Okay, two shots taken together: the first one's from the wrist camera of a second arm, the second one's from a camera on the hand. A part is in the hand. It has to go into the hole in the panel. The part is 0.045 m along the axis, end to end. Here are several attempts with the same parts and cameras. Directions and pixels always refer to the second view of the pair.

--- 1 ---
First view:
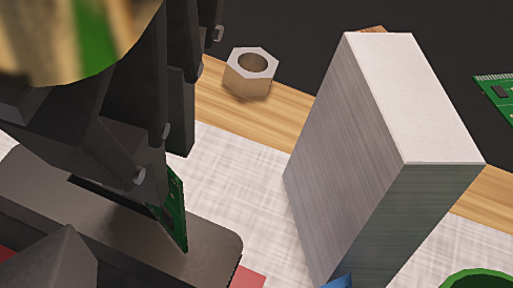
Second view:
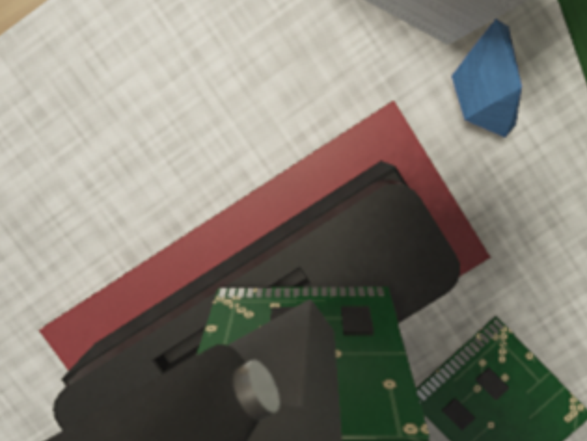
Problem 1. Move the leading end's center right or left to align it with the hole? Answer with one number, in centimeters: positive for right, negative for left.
-1.47
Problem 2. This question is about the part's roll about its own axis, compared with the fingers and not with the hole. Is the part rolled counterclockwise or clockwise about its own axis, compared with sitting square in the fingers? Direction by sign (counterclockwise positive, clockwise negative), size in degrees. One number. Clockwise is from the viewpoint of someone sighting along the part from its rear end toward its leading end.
-32
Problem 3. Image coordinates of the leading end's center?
[302, 290]
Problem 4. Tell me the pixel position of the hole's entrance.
[230, 322]
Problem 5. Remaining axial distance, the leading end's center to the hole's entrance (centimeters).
0.24 cm

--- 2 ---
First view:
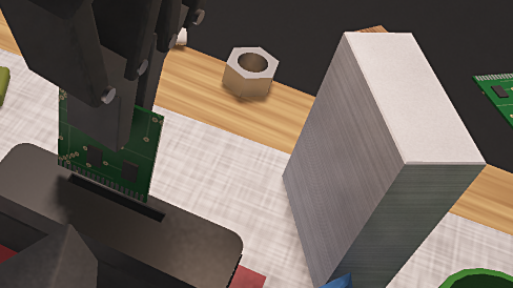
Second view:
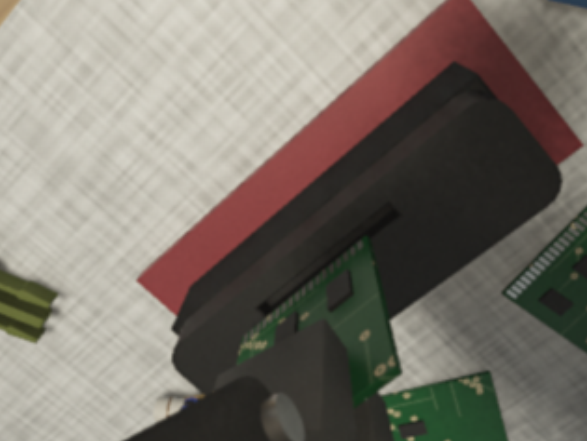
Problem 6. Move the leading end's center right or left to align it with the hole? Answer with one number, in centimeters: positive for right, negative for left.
+0.46
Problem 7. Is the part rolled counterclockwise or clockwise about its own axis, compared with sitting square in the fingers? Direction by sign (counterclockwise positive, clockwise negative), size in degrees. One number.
+11
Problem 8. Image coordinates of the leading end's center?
[304, 290]
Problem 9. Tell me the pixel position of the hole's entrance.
[325, 264]
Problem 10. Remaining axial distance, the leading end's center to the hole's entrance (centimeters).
0.48 cm
